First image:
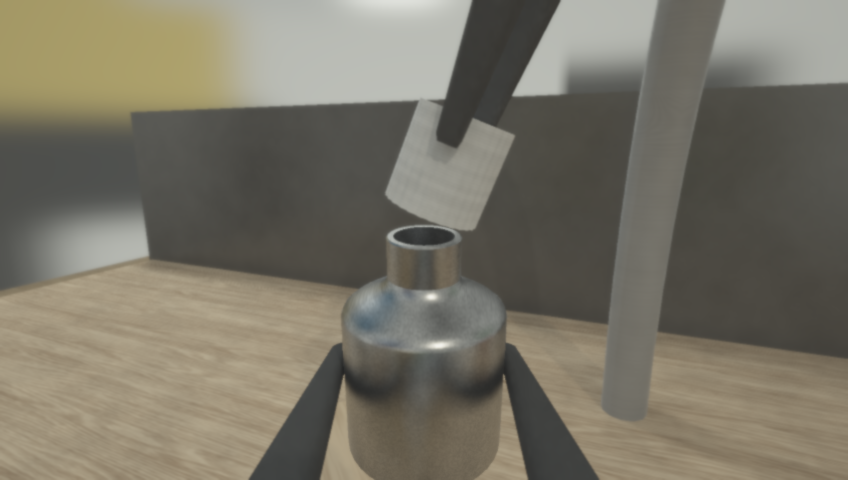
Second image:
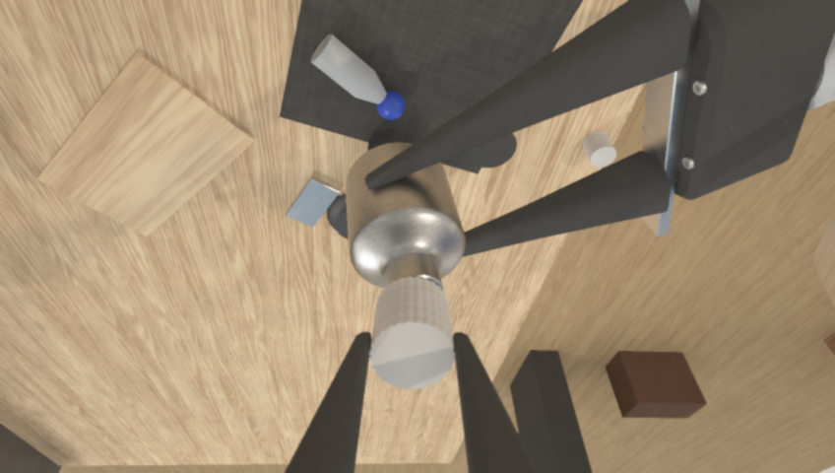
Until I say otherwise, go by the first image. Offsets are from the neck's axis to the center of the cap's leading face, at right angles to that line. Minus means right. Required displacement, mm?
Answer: 1.7 mm
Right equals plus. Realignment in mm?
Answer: -1.7 mm
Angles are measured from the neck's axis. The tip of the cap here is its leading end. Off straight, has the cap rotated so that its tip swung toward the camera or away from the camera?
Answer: Toward the camera
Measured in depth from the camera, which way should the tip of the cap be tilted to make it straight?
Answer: Away from the camera
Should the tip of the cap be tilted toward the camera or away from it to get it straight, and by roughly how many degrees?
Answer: Away from the camera, 2°
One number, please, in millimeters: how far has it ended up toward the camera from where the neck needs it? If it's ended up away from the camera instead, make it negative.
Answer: -1.8 mm
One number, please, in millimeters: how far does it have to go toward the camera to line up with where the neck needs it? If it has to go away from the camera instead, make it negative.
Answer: +1.8 mm
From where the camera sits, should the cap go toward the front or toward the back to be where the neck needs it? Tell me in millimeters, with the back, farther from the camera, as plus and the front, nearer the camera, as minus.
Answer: -1.8 mm
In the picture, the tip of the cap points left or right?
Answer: left
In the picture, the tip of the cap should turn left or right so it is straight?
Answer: right
